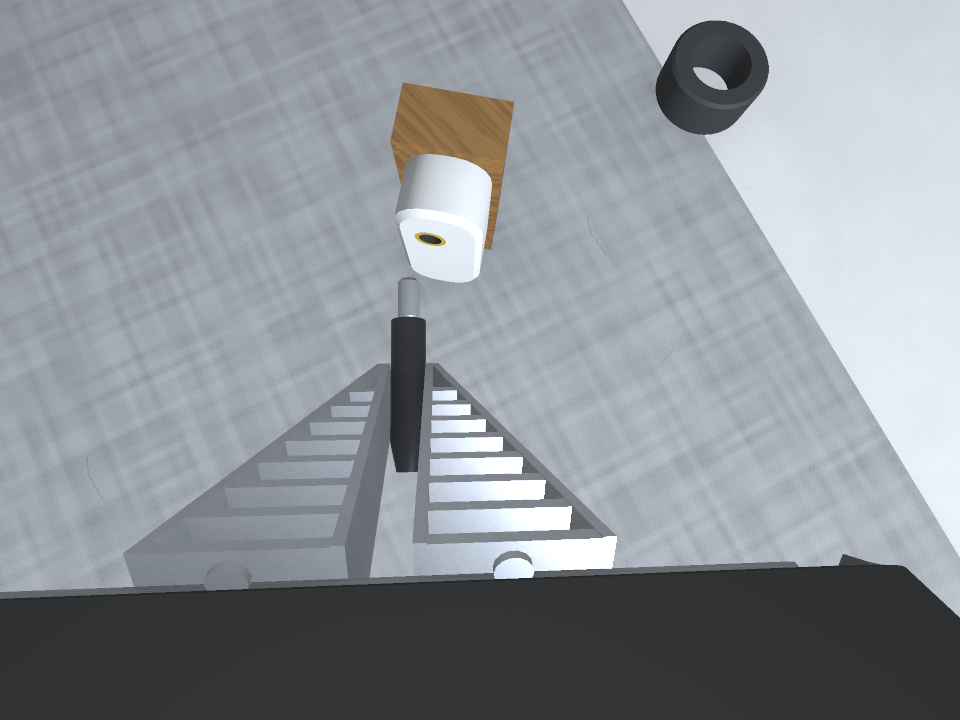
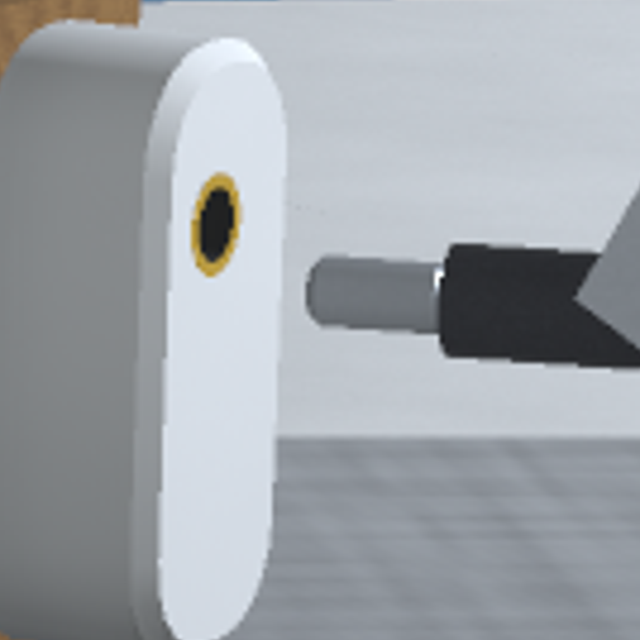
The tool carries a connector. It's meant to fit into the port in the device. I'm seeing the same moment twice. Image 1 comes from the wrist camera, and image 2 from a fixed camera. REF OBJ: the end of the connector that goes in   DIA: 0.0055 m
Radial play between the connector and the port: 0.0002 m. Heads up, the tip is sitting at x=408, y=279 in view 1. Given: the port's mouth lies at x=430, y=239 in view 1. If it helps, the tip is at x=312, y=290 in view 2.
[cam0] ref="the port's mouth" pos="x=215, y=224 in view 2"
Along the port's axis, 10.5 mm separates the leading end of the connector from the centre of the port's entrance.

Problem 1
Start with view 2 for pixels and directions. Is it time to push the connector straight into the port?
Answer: No. Swing the connector's tail end 3° down in the image and 10° towards the camera, pivoting on its tip. Shift the connector 4.0 mm up in the image and 3.2 mm away from the camera. Then guide it straight in.
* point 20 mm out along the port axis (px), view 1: x=415, y=314
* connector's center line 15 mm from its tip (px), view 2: x=502, y=303
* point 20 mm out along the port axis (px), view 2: x=448, y=254
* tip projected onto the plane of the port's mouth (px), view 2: x=190, y=273
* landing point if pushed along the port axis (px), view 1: x=416, y=241
